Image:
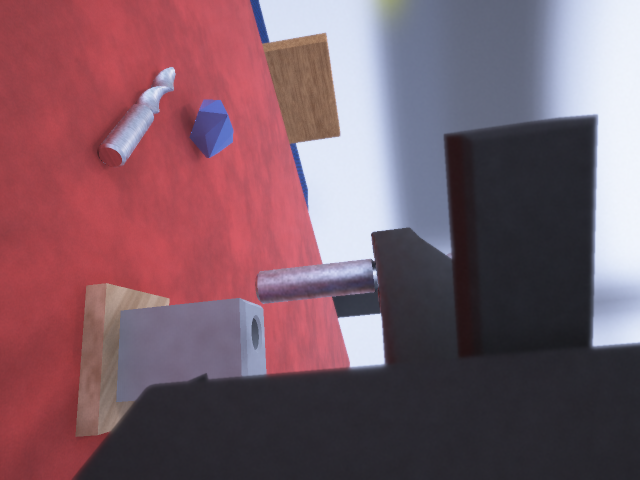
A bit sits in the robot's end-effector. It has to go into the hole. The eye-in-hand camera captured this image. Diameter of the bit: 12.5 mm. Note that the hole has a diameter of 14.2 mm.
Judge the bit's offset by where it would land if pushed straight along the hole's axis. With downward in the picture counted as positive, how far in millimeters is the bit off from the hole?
-18.6 mm
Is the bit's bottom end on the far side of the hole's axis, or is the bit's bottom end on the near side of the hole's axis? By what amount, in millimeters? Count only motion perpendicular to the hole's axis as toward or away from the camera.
28.0 mm to the near side
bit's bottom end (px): (258, 287)
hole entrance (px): (257, 333)
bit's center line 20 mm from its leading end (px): (310, 282)
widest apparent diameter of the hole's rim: 32 px
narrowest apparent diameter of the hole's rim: 9 px
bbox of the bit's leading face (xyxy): [255, 274, 262, 300]
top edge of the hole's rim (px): (255, 317)
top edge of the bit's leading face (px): (257, 274)
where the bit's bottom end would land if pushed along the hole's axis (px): (233, 290)
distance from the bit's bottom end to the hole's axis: 33.6 mm
